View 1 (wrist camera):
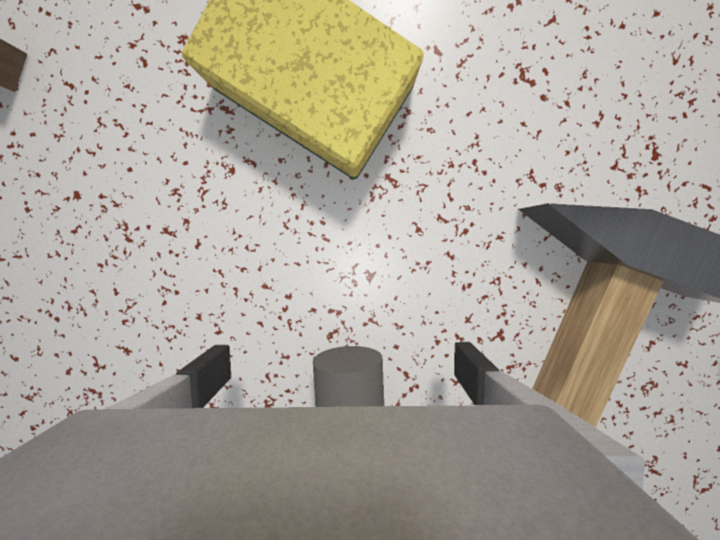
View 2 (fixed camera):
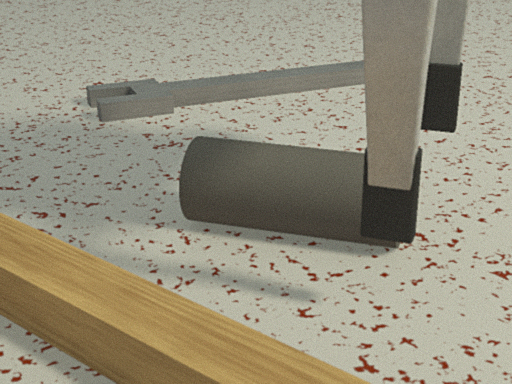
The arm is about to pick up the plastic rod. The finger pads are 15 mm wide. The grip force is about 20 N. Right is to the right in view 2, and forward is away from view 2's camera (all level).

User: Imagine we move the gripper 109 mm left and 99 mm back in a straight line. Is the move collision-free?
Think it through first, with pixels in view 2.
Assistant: Path of the gripper's tip: (415, 173) to (96, 304)
Height above the table: 31 mm to 31 mm
After 51 mm, a finger hits the plastic rod at (380, 158).
Answer: No
